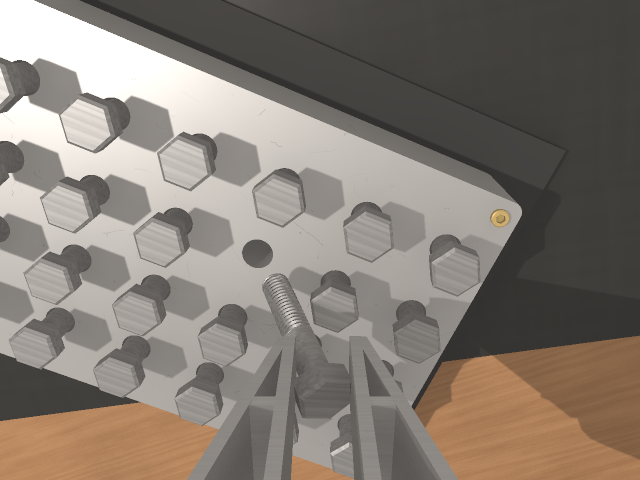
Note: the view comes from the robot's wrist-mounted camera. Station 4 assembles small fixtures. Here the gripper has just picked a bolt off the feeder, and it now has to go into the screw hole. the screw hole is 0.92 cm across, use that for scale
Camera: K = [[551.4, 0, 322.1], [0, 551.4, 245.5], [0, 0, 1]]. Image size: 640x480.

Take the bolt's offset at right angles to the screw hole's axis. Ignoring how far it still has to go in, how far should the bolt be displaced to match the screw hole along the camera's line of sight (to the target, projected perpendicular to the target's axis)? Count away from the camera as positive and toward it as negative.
-3.1 mm
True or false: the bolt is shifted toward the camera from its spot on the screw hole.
False
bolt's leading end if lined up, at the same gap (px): [252, 266]
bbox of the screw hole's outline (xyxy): [242, 239, 273, 268]
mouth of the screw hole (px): [257, 253]
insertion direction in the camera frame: [0.04, -0.37, 0.93]
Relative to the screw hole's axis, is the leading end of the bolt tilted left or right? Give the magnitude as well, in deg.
25 degrees left
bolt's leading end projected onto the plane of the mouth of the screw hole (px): [278, 270]
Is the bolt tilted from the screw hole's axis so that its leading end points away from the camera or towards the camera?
towards
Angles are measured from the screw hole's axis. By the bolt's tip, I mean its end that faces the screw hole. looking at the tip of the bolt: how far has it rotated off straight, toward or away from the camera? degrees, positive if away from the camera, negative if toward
-5°
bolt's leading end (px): [274, 283]
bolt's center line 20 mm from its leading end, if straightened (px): [265, 318]
